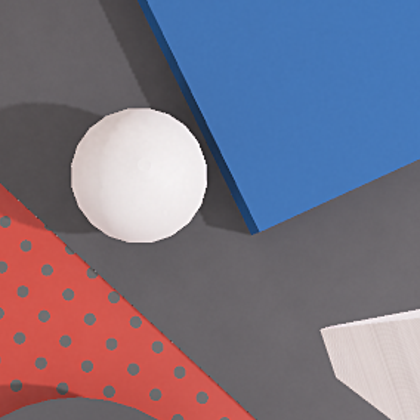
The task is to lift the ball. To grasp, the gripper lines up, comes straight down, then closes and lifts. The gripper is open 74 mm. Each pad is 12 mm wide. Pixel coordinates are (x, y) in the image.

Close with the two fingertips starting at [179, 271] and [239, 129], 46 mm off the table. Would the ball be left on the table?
Yes.
